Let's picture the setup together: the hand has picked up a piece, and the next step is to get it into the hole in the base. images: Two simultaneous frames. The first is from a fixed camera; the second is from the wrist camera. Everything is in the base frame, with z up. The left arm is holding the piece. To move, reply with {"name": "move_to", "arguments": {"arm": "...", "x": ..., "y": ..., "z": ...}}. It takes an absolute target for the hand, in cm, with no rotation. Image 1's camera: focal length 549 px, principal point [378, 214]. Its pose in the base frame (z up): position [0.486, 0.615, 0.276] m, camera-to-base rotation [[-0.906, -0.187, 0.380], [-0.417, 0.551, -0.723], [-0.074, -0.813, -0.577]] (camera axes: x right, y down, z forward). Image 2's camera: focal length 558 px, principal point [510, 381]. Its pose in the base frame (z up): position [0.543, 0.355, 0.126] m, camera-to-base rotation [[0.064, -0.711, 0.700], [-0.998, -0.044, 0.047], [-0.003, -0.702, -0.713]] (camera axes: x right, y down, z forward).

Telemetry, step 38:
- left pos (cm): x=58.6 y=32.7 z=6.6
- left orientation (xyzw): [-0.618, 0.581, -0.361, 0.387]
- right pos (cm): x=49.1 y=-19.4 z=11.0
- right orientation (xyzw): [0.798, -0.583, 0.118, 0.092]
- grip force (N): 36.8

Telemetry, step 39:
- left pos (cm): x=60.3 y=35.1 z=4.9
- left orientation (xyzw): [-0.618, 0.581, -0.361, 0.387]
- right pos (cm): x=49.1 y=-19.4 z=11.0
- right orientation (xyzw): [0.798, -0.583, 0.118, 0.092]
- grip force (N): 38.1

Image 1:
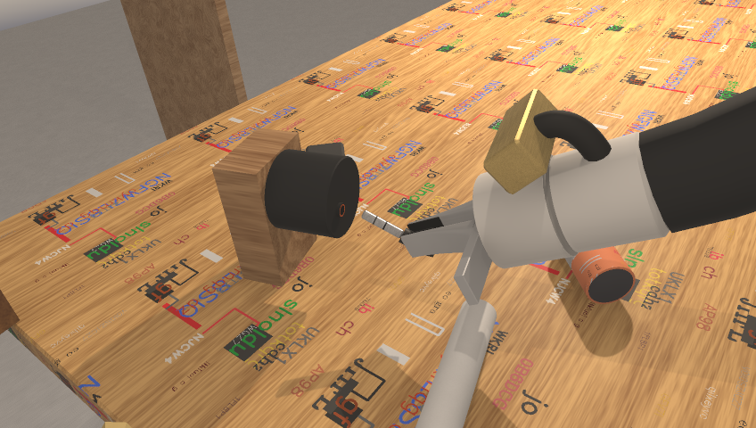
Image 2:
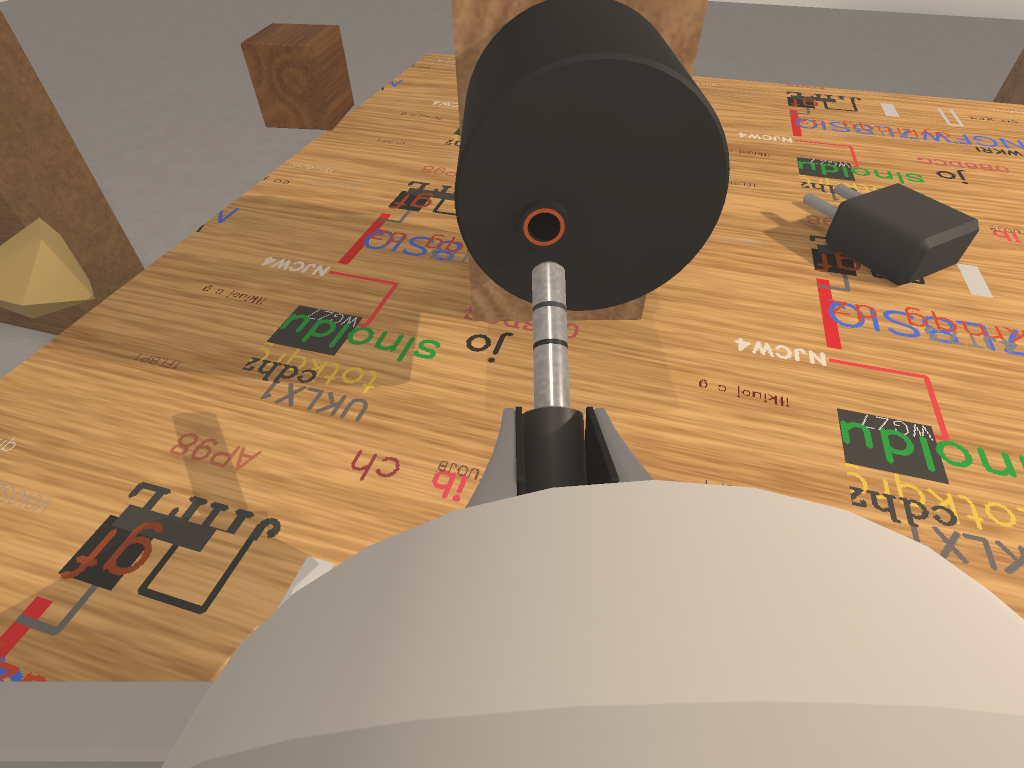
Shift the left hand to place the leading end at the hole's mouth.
{"name": "move_to", "arguments": {"arm": "left", "x": 61.8, "y": 35.2, "z": 4.9}}

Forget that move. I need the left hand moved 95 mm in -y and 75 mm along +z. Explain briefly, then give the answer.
Now at x=60.3 y=35.1 z=4.9
Move by x=0.0 y=-9.5 z=7.5
x: 60.3 + 0.0 = 60.3
y: 35.1 - 9.5 = 25.6
z: 4.9 + 7.5 = 12.4
Final answer: {"name": "move_to", "arguments": {"arm": "left", "x": 60.3, "y": 25.6, "z": 12.4}}
